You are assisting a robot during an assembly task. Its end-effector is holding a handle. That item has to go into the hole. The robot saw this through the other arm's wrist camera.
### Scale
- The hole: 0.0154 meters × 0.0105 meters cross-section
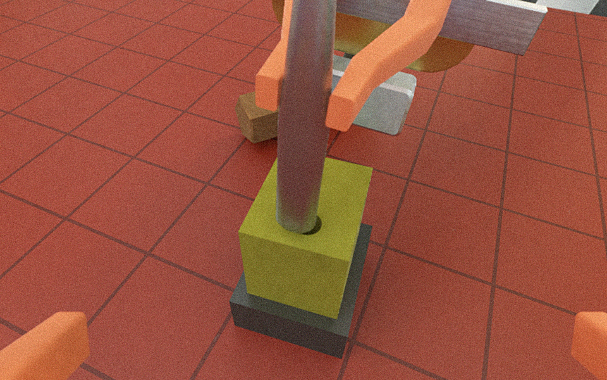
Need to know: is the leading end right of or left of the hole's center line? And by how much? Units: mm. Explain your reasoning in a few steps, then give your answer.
Leading end at (295,226), hole at (300,221)
Gap along the axis ≈ 1.3 mm
Pushed straight in, it lands at (295,228)
Its miss has a component of 5.4 px left
Scale that way ≈ 2.82 px/mm
Offset = 5.4 / 2.82 = 1.9 mm
=> 1.9 mm left
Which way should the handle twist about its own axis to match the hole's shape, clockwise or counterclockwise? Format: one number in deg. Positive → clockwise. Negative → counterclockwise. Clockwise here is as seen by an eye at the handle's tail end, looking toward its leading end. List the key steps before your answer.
Across its leading end, its midline runs from (283,222) to (306,229)
Matched to the hole, that would run from (283,223) to (306,229)
So it's rolled about 2° clockwise
=> -2
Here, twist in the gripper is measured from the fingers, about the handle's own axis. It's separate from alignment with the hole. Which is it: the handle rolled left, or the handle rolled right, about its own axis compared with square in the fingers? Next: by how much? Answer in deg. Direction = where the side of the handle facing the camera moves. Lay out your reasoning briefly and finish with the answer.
Across its leading end, its midline runs from (283,222) to (306,229)
Square in the fingers, that would run from (283,222) to (306,229)
So it's rolled about 0°
=> 0°
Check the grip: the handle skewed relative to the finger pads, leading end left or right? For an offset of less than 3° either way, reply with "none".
none
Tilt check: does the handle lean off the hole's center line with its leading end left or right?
left
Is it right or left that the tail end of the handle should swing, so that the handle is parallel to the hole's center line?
left
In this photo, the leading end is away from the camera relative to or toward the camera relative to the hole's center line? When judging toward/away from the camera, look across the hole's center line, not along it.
toward
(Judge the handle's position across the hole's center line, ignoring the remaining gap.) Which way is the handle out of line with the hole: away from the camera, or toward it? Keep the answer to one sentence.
It is out of line toward the camera.
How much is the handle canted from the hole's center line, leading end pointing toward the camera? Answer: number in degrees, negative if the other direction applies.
-1
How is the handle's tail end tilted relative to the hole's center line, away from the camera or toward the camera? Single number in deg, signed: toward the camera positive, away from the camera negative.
1
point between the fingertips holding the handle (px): (302,103)
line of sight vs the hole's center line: 39°
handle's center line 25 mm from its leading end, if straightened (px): (296,175)
